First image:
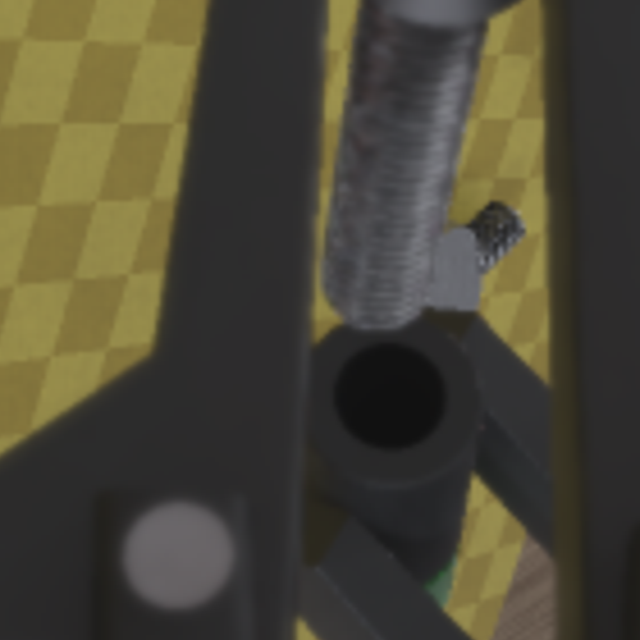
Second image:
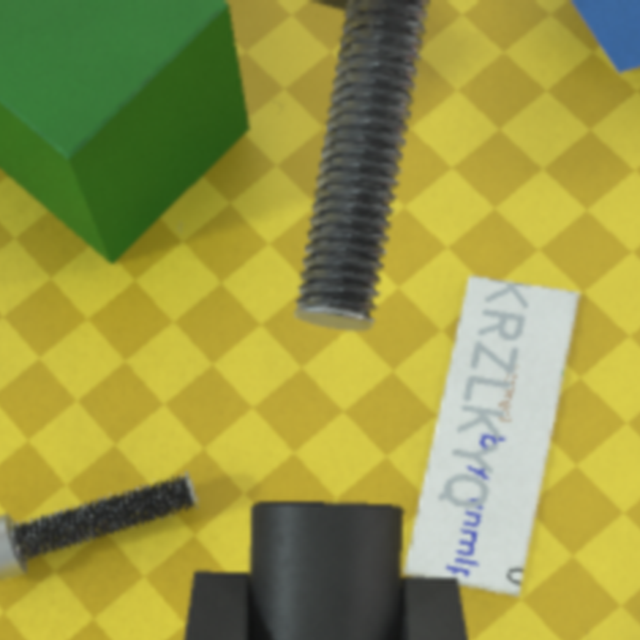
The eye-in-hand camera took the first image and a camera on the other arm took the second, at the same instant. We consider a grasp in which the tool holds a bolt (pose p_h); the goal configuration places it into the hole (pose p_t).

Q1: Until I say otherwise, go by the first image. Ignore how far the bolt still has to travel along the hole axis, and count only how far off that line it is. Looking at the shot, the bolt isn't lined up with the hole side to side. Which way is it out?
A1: Left

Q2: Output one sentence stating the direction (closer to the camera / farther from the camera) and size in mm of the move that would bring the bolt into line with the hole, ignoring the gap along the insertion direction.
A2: Move it 1.0 mm closer to the camera.

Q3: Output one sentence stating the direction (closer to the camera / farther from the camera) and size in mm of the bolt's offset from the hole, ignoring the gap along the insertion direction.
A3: The bolt is 1.0 mm farther from the camera.

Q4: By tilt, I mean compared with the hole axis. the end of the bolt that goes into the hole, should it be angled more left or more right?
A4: right

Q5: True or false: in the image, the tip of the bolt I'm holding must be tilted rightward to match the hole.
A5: True

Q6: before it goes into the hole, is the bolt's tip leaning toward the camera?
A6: yes
